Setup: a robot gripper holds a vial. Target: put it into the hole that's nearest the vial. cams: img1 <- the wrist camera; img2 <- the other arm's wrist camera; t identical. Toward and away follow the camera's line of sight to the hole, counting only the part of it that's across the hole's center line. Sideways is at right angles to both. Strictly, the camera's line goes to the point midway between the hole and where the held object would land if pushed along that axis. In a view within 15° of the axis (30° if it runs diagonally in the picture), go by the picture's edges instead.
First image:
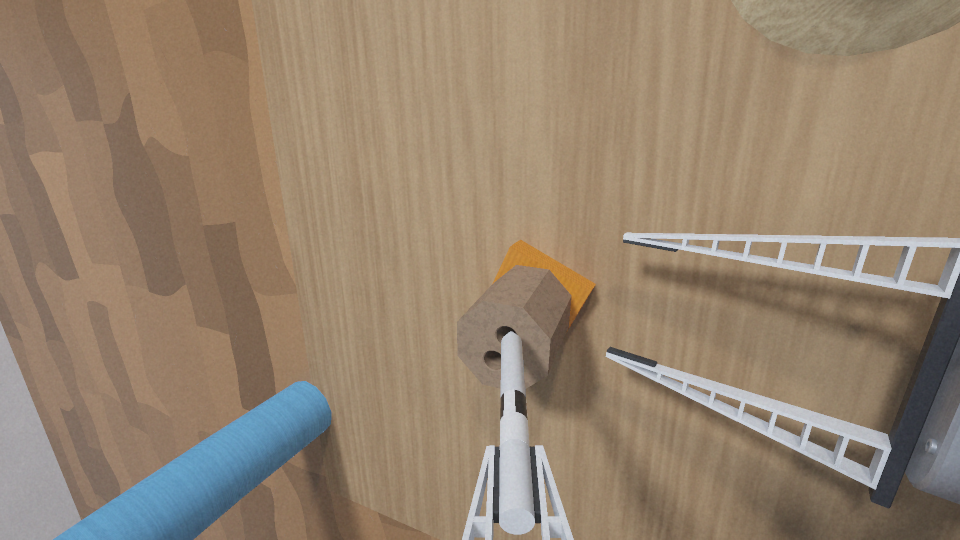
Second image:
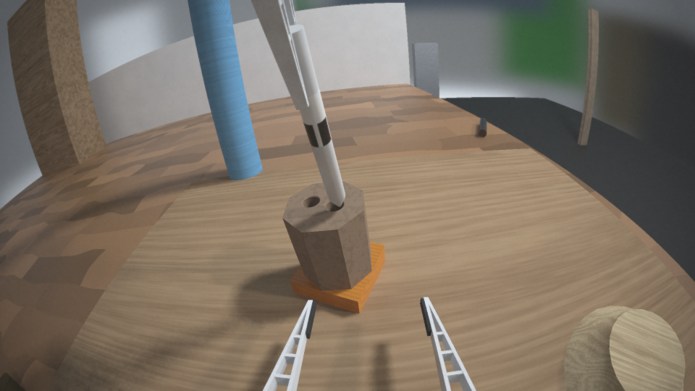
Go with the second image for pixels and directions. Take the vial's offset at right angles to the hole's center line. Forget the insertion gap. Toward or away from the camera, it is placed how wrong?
Too much toward the camera

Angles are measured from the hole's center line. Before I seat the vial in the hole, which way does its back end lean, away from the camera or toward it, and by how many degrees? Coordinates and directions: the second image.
Toward the camera, by 18.0 degrees.

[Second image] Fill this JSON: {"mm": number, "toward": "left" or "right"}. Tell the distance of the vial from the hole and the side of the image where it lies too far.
{"mm": 3, "toward": "right"}

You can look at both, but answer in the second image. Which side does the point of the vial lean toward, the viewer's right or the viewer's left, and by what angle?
The viewer's right, 3.1°

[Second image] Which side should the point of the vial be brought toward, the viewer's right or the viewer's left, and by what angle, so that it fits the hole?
The viewer's left, 3.1°
